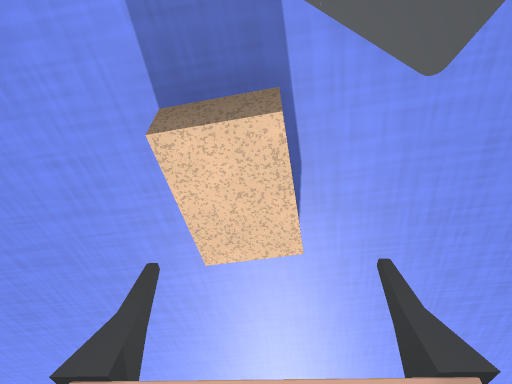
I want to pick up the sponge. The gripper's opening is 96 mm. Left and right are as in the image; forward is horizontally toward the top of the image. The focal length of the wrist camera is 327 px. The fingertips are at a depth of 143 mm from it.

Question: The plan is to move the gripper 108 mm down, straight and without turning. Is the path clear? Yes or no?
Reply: No
